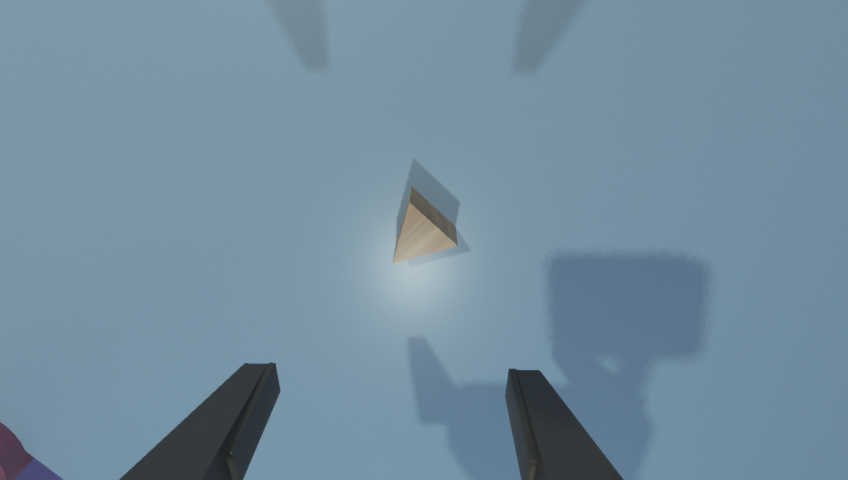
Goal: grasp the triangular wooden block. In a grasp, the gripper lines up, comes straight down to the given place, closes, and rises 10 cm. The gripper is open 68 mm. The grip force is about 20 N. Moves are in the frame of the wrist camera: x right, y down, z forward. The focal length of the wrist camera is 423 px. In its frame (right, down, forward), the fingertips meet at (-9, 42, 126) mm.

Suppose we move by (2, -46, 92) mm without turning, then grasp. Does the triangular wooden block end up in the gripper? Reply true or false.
true
